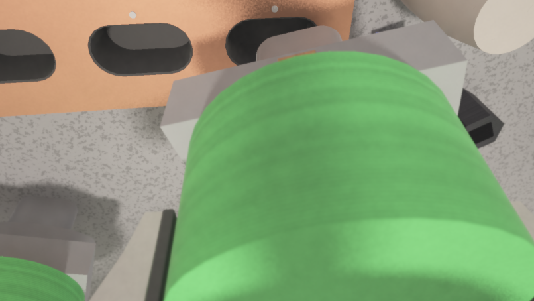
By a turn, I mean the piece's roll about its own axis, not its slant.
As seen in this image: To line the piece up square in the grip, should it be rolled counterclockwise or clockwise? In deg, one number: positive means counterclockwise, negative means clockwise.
-14
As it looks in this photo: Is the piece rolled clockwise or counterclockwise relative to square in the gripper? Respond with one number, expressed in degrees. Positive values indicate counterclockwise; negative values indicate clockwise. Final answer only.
14
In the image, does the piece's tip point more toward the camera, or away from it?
Away
